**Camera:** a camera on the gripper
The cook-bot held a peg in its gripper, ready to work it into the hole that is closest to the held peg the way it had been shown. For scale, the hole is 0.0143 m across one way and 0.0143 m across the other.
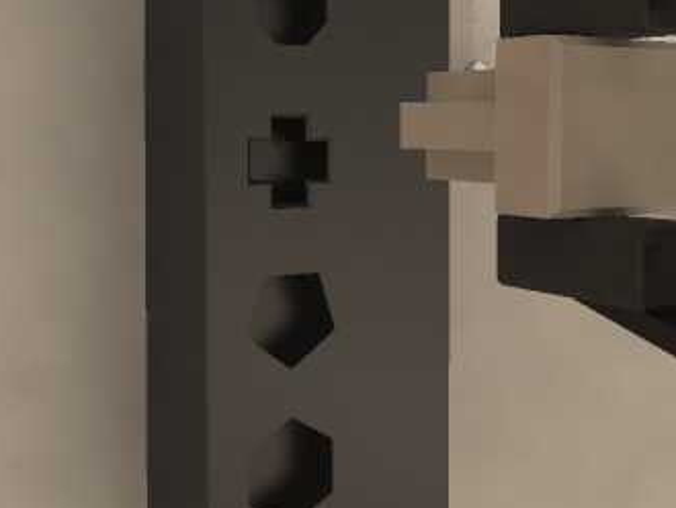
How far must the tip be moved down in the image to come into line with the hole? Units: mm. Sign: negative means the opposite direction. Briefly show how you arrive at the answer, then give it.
Tip at (440, 125), hole at (291, 161)
Gap along the axis ≈ 46.6 mm
Pushed straight in, it lands at (278, 128)
Its miss has a component of 32.4 px up in the image
Scale that way ≈ 6.14 px/mm
Offset = 32.4 / 6.14 = 5.3 mm
=> 5.3
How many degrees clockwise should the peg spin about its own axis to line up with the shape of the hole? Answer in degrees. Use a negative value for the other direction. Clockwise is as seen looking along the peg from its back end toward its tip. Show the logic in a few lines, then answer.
Across its tip, its midline runs from (440, 170) to (441, 80)
Matched to the hole, that would run from (440, 170) to (441, 80)
So it's rolled about 0°
=> 0
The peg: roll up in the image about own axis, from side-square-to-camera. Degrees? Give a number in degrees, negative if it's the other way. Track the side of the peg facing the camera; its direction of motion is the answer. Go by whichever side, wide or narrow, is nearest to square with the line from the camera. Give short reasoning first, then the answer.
Across its tip, its midline runs from (440, 170) to (441, 80)
Square to the camera, that would run from (440, 170) to (441, 80)
So it's rolled about 0°
=> 0
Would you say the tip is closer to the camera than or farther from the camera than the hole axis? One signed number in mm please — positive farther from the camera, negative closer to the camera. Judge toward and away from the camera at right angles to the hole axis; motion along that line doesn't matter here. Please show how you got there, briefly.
Tip at (440, 125), hole at (291, 161)
Gap along the axis ≈ 46.6 mm
Pushed straight in, it lands at (278, 128)
Its miss has a component of 12.6 px closer to the camera
Scale that way ≈ 5.49 px/mm
Offset = 12.6 / 5.49 = 2.3 mm
=> -2.3
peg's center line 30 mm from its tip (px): (593, 127)
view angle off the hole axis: 27°
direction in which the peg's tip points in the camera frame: [-0.55, -0.04, 0.84]
